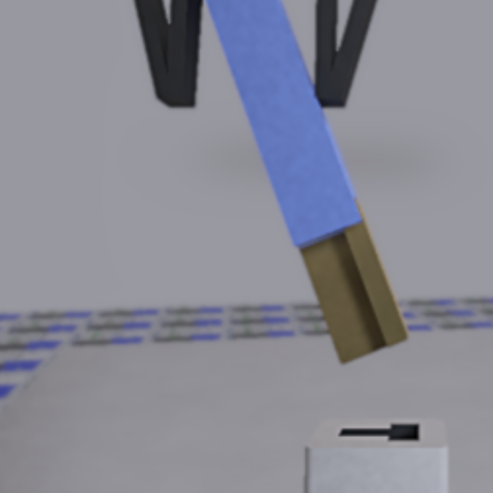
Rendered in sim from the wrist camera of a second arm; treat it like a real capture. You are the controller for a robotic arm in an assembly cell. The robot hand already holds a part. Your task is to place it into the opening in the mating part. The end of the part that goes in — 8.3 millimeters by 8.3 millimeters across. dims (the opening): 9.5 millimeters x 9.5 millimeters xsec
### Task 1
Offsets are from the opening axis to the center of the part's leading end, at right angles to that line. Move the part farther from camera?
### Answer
Yes

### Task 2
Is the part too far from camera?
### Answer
No

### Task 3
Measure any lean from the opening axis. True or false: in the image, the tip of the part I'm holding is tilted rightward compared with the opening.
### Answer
True

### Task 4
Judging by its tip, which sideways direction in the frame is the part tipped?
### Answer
Right

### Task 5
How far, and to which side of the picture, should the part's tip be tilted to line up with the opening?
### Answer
21.3° to the left
